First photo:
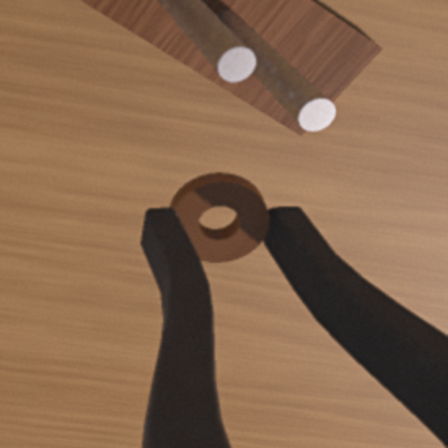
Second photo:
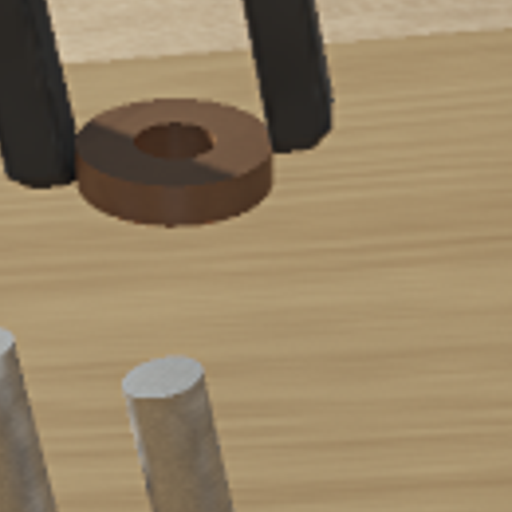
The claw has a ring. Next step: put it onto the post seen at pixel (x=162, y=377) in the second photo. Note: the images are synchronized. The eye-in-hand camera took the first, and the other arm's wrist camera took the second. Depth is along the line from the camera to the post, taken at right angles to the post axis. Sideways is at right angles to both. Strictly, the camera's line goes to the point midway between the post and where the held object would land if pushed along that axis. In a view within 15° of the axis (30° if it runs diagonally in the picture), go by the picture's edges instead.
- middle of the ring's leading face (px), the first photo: (216, 212)
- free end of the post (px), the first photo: (236, 64)
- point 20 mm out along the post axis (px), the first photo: (275, 107)
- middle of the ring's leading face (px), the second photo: (175, 182)
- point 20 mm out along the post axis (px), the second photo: (117, 178)
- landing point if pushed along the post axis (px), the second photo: (183, 220)
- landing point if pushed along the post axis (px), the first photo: (209, 201)
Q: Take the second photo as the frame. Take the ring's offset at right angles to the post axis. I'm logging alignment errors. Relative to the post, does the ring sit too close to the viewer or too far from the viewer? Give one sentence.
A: It sits too far from the viewer.
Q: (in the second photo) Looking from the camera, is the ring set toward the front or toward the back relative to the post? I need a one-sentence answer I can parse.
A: It is set toward the back.
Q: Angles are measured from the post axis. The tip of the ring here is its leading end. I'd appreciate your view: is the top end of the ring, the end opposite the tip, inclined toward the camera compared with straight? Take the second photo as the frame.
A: Yes
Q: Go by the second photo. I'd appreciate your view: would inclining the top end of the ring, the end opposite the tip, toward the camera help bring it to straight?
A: No
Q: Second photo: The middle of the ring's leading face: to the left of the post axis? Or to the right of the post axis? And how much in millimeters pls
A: 5.2 mm right
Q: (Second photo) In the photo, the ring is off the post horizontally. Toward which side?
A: The right side
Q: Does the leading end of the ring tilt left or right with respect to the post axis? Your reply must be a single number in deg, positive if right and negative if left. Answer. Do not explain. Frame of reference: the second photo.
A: -10
